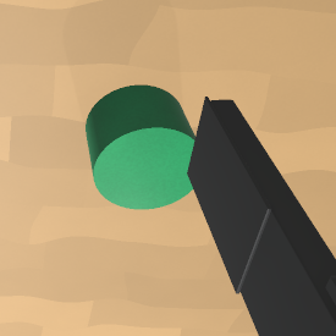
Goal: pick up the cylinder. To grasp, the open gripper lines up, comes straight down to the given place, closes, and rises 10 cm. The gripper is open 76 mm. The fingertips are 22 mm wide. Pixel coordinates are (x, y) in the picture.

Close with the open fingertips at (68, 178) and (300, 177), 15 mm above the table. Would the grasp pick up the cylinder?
Yes
